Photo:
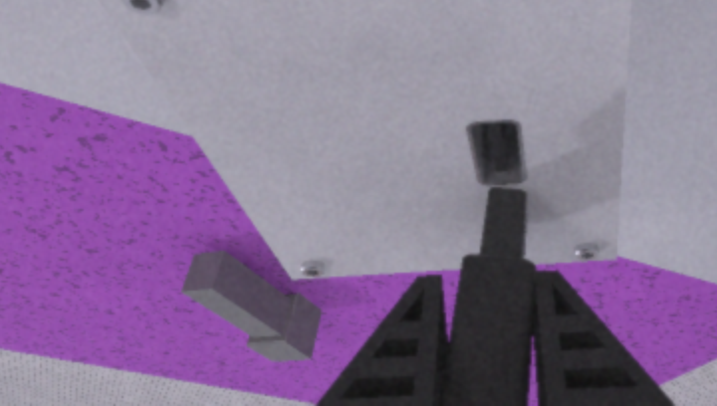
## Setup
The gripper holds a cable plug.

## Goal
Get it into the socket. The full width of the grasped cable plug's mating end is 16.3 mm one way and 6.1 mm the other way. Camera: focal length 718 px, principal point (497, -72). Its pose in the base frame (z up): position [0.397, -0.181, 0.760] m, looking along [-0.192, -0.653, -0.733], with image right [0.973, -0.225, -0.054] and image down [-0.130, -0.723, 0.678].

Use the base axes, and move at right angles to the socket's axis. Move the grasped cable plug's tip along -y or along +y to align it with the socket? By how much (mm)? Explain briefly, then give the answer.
Move right ≈ -1.2 mm, along [0.98, -0.20, -0.08]
Move farther from the camera ≈ -17.1 mm, along [-0.21, -0.98, 0.01]
y: -1.2 × -0.2 + -17.1 × -0.98 = 17.0 mm
So: +y, 17.0 mm
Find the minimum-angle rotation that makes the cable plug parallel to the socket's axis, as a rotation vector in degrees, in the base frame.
[10, 6, -1]
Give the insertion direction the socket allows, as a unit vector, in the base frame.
[-0.08, 0.01, -1.00]
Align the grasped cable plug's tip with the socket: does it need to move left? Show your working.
Leading end at (507, 218), socket at (498, 154)
Gap along the axis ≈ 1.6 mm
Pushed straight in, it lands at (507, 209)
Its miss has a component of 7.7 px right
Scale that way ≈ 6.46 px/mm
Offset = 7.7 / 6.46 = 1.2 mm
So: Yes
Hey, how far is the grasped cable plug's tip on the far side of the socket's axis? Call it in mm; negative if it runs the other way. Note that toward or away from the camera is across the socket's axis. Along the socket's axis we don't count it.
+17.1
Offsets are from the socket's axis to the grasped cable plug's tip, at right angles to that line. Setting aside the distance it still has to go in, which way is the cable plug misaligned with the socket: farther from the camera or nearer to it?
Farther
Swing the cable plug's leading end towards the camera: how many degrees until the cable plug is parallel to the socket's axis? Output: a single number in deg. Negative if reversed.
+9
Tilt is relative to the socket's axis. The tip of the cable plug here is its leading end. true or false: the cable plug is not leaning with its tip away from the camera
false
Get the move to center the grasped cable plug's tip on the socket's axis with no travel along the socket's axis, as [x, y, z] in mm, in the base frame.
[2.3, 17.0, 0.0]
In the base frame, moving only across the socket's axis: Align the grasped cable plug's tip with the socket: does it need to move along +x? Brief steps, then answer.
Move right ≈ -1.2 mm, along [0.98, -0.20, -0.08]
Move farther from the camera ≈ -17.1 mm, along [-0.21, -0.98, 0.01]
x: -1.2 × 0.98 + -17.1 × -0.21 = 2.4 mm
So: Yes
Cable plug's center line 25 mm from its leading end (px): (488, 386)
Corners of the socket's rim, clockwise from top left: (469, 124), (516, 121), (523, 181), (481, 183)
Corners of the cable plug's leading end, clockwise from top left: (488, 185), (527, 188), (525, 250), (489, 246)
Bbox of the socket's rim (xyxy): [469, 121, 523, 183]
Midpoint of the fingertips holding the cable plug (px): (489, 308)
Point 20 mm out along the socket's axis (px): (501, 297)
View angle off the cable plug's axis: 56°
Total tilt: 12°
